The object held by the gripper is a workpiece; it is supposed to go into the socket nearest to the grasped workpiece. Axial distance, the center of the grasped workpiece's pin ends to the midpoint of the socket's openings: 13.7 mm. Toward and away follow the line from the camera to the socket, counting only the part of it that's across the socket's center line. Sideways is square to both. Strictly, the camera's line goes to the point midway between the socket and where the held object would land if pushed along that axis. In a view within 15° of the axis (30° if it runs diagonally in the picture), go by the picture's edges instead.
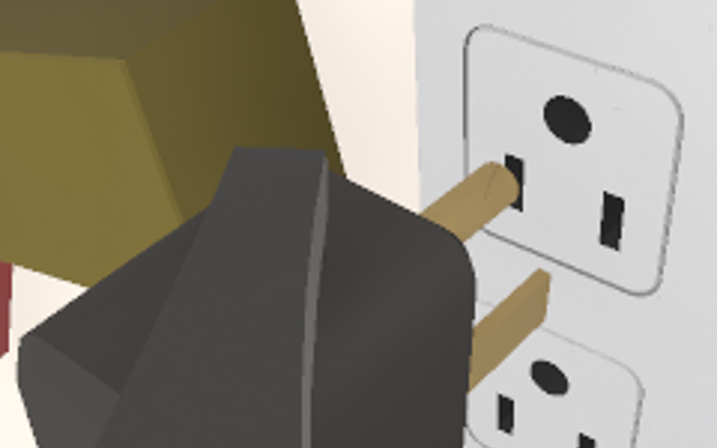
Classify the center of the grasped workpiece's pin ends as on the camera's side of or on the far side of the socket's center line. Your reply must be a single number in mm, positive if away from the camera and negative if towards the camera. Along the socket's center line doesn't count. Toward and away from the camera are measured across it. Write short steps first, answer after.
Tip at (497, 227), socket at (564, 164)
Gap along the axis ≈ 13.7 mm
Pushed straight in, it lands at (564, 162)
Its miss has a component of 1.7 px towards the camera
Scale that way ≈ 6.56 px/mm
Offset = 1.7 / 6.56 = 0.3 mm
Answer: -0.3

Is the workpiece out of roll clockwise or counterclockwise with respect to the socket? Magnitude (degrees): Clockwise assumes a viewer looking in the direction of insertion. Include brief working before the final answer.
Across its tip, its midline runs from (441, 200) to (555, 256)
Matched to the socket, that would run from (440, 202) to (556, 254)
So it's rolled about 2° clockwise
Answer: 2° clockwise

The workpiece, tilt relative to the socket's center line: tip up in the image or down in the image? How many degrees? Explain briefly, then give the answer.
Tip at (497, 227)
20 mm back along its center line: (370, 333)
If it were straight, that would be at (378, 343)
The difference has a component of 12.1 px up in the image
At about 11.0 px/mm, that's 12.1 / 11.0 = 1.1 mm
Its back end leans asin(1.1 / 20) = 3° that way, so its tip points down in the image
Answer: 3° down
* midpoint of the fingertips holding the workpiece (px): (296, 372)
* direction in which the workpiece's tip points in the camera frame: [0.60, -0.55, 0.58]
